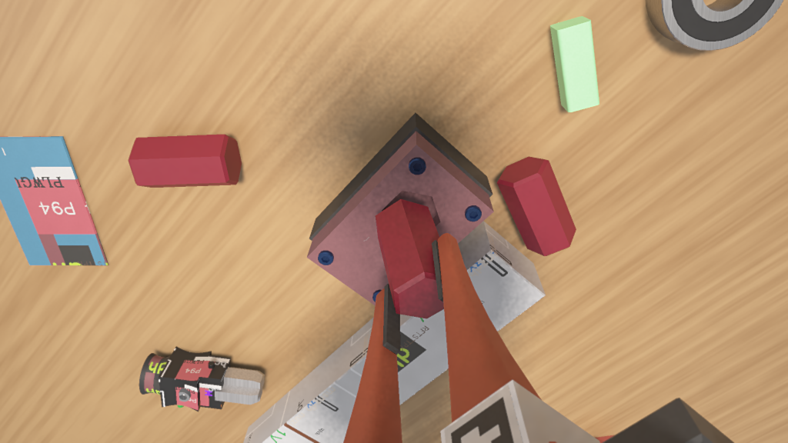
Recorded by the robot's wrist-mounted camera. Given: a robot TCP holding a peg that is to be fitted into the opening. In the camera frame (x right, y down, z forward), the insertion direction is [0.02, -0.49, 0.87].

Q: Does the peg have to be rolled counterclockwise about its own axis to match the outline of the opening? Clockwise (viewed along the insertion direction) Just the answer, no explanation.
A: Yes

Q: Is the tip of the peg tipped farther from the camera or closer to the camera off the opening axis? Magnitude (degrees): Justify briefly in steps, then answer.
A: Tip at x=402, y=220
30 mm back along its center line: x=420, y=280
If it were straight, that would be at x=400, y=267
The difference has a component of 14.4 px farther from the camera
At about 2.58 px/mm, that's 14.4 / 2.58 = 5.6 mm
Its tail end leans asin(5.6 / 30) = 11° that way, so its tip points closer to the camera
=> Closer, 11°

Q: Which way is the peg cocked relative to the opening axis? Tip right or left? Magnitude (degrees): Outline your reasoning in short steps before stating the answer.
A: Tip at x=402, y=220
30 mm back along its center line: x=420, y=280
If it were straight, that would be at x=400, y=267
The difference has a component of 19.8 px right
At about 3.15 px/mm, that's 19.8 / 3.15 = 6.3 mm
Its tail end leans asin(6.3 / 30) = 12° that way, so its tip points left
=> Left, 12°
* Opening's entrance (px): x=411, y=216
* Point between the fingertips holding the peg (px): x=415, y=267
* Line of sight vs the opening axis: 29°
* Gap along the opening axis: 5.5 mm
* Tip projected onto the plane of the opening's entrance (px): x=402, y=213
